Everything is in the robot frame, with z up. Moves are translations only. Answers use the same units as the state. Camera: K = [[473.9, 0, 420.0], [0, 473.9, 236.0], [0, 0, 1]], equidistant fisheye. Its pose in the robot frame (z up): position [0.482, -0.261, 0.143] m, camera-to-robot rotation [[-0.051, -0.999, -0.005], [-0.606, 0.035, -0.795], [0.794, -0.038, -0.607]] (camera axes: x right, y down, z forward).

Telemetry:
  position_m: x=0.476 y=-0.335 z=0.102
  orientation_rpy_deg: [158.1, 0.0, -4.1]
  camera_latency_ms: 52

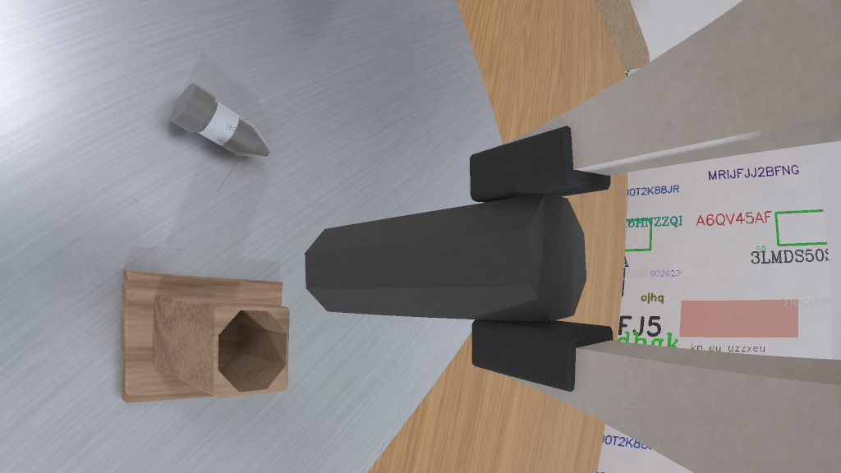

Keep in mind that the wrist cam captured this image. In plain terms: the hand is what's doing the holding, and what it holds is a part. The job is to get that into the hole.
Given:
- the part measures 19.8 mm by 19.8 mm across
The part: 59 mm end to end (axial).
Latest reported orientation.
[158.1, 0.0, -4.1]
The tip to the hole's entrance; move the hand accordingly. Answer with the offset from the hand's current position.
x=-0.022 y=0.010 z=-0.027
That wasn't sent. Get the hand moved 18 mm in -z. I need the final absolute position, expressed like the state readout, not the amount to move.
x=0.476 y=-0.335 z=0.084
